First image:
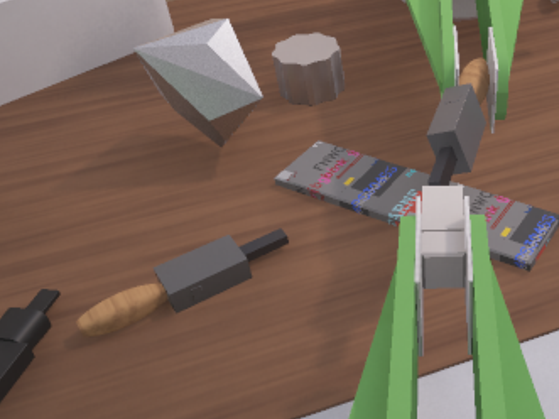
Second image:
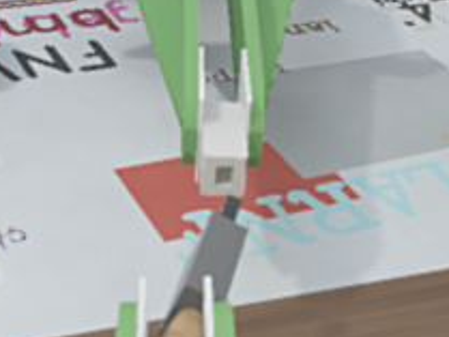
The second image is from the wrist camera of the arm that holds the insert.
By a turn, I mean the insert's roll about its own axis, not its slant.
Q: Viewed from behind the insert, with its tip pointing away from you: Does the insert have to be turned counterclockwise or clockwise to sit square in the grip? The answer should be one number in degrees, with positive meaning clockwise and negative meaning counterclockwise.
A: -22
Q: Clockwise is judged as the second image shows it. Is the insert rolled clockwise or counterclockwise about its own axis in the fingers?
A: Clockwise
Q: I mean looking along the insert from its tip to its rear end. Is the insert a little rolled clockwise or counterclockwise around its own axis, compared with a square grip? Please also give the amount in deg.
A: Counterclockwise, 22°
